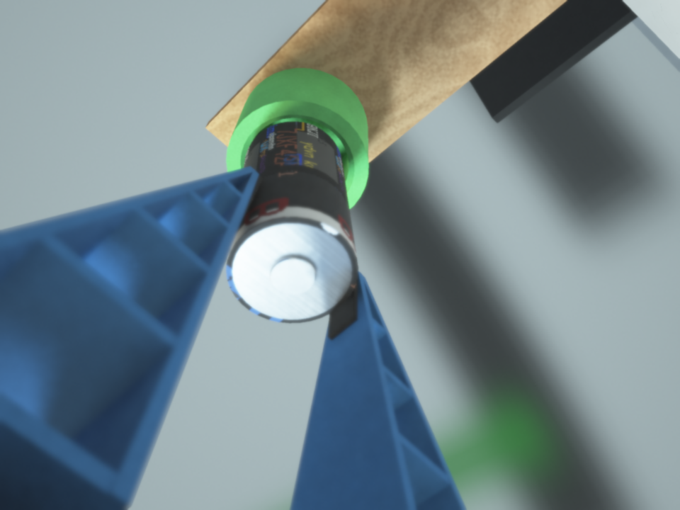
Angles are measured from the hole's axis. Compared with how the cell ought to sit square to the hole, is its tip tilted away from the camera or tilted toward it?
Away from the camera

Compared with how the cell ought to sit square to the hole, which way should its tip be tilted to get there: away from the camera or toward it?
Toward it

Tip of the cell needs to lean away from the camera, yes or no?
No

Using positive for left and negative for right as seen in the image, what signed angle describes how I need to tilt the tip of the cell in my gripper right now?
-5°

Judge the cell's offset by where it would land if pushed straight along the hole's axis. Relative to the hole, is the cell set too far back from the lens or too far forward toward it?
Too far forward toward the lens, 2 mm.

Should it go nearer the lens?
No

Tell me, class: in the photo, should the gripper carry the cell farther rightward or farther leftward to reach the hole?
It should carry it farther rightward.

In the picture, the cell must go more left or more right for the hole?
More right

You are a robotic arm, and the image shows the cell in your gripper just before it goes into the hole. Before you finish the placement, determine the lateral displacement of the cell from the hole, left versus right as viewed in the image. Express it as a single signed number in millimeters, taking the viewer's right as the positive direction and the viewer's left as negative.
-1 mm
